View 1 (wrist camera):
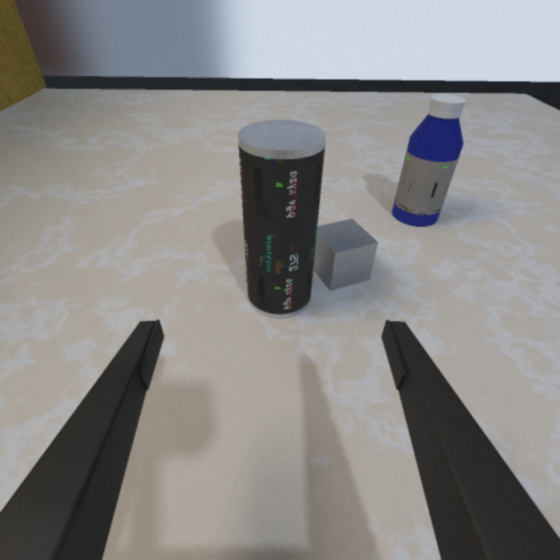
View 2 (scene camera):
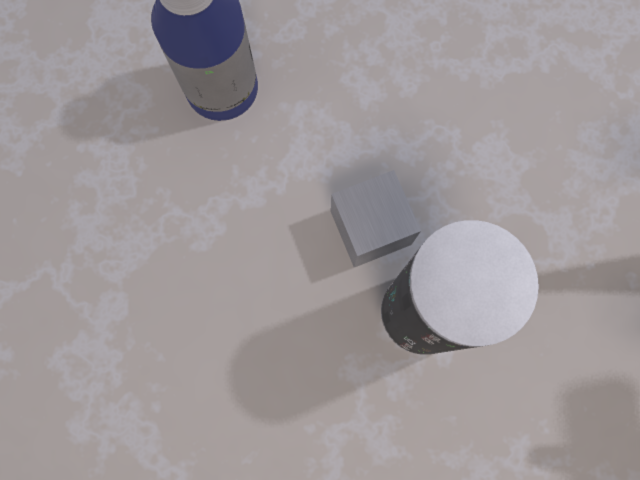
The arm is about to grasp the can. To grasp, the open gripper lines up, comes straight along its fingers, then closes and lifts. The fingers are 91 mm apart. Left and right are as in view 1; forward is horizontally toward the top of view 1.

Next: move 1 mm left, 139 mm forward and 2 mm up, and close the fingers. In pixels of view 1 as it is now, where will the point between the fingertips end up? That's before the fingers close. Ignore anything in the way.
(275, 176)

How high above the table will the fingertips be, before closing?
99 mm

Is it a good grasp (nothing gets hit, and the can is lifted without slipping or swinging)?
Yes
